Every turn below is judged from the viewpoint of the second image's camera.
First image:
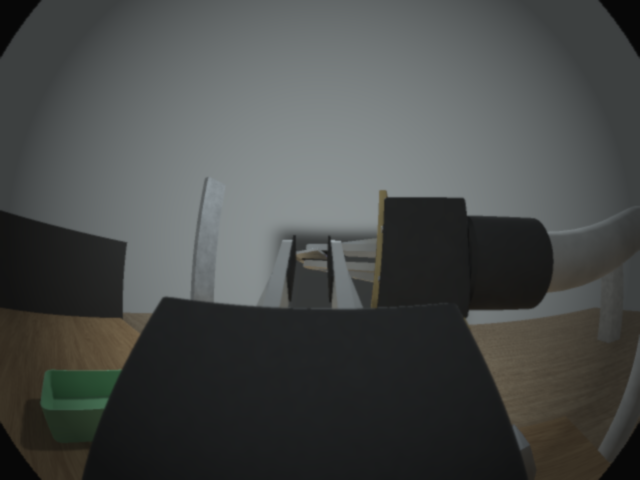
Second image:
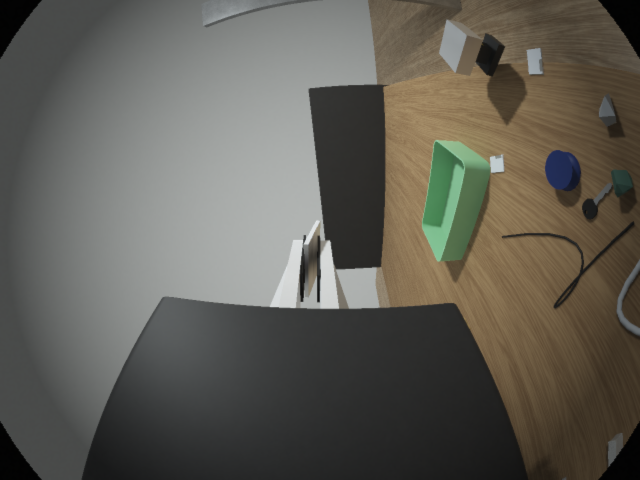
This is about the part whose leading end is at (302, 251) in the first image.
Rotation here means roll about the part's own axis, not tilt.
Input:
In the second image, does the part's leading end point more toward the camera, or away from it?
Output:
Away
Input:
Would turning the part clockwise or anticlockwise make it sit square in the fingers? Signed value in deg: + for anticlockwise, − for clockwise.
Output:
13
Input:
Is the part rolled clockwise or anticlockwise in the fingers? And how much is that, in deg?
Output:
Clockwise, 13 deg
